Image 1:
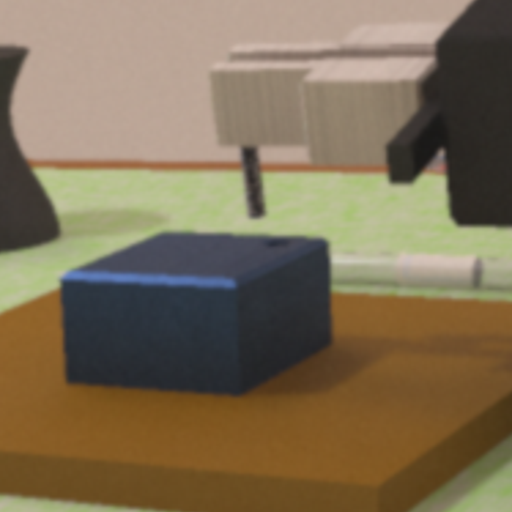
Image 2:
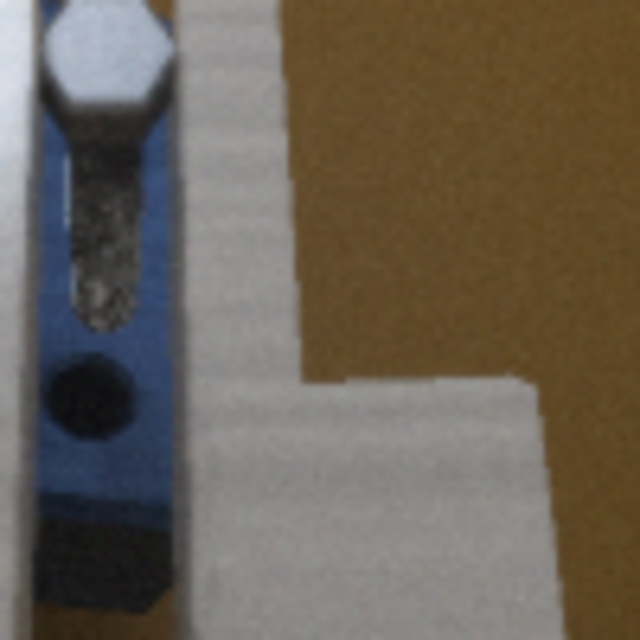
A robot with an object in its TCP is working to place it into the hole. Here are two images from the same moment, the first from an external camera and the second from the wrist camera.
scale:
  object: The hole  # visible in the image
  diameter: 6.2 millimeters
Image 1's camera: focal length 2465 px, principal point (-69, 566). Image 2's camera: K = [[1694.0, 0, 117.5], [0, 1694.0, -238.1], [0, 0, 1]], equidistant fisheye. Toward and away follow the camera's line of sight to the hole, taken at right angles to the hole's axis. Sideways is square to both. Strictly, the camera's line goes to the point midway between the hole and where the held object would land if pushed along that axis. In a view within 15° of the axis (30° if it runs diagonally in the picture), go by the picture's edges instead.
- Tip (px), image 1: (256, 215)
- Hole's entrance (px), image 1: (276, 242)
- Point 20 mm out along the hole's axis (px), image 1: (273, 162)
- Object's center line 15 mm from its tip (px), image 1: (249, 158)
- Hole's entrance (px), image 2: (90, 396)
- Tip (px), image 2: (105, 304)
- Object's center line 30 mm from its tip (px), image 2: (106, 93)
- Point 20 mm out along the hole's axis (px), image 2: (148, 290)
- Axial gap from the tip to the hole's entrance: 6.7 mm
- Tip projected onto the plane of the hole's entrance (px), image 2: (87, 339)
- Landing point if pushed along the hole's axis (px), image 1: (257, 242)
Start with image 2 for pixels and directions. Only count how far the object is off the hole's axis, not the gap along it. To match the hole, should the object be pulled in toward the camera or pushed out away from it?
Pulled in
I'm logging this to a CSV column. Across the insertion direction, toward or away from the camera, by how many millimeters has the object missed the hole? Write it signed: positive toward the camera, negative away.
-4.2
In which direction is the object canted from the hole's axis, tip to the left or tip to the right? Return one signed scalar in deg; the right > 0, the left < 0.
11
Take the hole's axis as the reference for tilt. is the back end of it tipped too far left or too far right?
left
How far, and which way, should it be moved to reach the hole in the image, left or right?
2.3 mm right
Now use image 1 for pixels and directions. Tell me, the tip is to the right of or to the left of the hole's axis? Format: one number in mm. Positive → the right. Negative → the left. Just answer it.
-4.5
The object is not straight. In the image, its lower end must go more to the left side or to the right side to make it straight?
left
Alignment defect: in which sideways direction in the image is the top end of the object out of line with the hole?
Left
